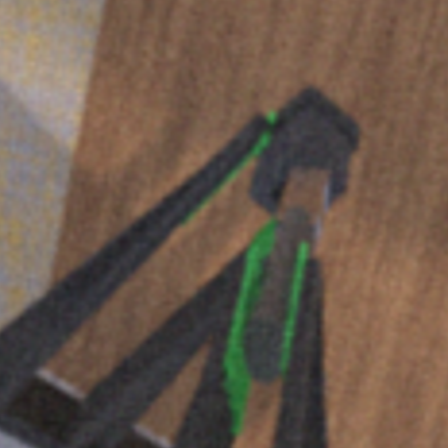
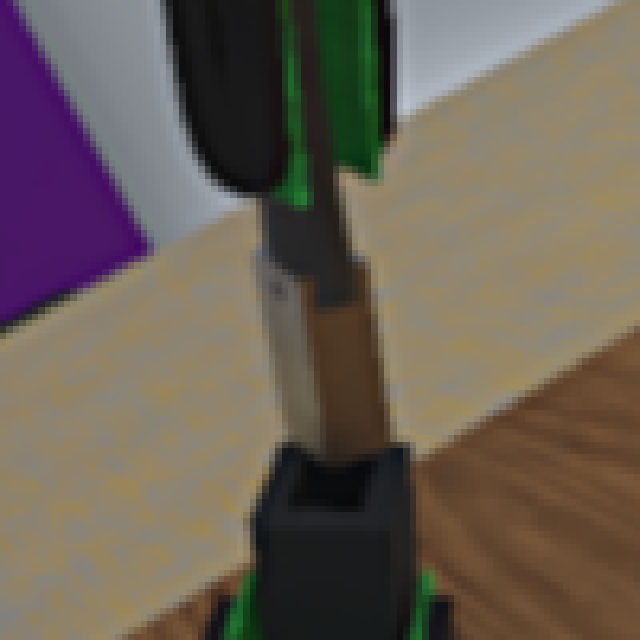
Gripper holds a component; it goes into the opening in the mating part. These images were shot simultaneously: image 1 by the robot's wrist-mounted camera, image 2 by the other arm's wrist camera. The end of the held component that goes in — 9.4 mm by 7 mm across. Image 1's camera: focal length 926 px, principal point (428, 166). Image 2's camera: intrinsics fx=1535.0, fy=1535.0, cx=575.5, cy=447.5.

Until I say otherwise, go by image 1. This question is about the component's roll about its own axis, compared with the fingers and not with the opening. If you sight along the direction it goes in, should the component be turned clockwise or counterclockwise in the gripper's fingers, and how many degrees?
Counterclockwise, 9.1 degrees
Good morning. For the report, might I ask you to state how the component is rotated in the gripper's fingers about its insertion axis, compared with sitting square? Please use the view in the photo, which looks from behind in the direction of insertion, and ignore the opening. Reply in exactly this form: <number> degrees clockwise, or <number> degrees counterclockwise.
9.1 degrees clockwise
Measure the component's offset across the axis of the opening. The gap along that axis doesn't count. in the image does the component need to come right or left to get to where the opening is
left
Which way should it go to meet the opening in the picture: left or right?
Left
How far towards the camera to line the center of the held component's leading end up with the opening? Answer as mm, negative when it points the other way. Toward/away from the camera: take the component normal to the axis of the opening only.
-2.9
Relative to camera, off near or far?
Near
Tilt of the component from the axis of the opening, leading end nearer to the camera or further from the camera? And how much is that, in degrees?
further, 1.9 deg
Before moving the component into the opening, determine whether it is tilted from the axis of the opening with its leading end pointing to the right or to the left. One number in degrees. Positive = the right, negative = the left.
3.0
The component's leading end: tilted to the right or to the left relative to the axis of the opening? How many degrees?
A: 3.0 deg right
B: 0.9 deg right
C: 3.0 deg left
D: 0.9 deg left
A
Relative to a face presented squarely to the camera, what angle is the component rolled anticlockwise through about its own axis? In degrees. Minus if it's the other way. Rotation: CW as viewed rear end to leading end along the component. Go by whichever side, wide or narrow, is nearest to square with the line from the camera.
8.5
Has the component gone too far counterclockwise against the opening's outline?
Yes
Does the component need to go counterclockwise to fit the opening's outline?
No
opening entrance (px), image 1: (297, 192)
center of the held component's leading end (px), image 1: (309, 188)
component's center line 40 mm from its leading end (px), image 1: (273, 320)
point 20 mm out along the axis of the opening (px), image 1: (285, 254)
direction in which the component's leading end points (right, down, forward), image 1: [0.03, -0.48, 0.88]
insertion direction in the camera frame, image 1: [-0.02, -0.52, 0.85]
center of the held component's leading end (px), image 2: (339, 439)
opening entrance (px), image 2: (332, 482)
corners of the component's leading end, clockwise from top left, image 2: (287, 433), (347, 411), (392, 445), (330, 470)
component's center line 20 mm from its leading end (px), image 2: (307, 247)
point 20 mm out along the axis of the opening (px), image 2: (314, 289)
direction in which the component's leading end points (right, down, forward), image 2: [0.06, 0.85, 0.52]
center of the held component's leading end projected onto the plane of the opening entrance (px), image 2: (341, 462)
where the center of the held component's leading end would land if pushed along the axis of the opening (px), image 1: (310, 181)
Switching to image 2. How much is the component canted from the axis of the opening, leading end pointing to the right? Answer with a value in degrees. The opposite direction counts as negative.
3.5
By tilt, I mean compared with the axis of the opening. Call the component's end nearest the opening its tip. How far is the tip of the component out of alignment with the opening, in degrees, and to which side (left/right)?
3.5 degrees, right
